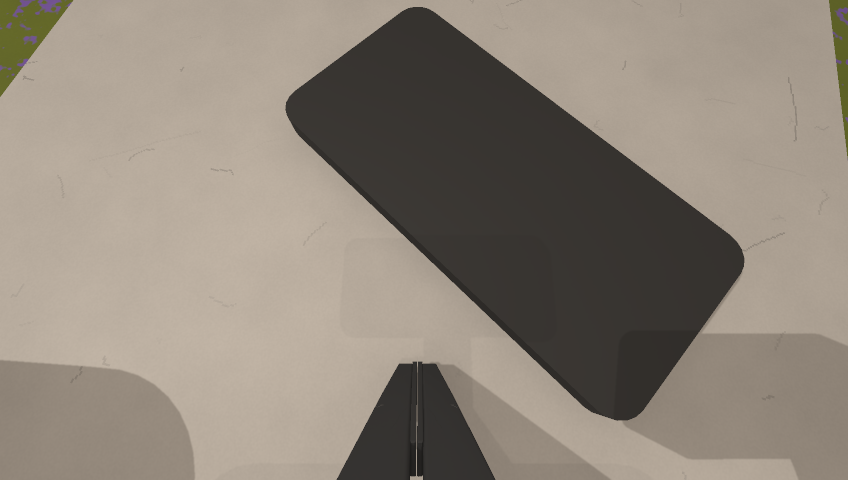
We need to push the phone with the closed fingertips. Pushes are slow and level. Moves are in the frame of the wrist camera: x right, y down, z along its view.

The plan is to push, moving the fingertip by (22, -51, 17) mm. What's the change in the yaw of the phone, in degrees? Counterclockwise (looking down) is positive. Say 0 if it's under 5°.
0
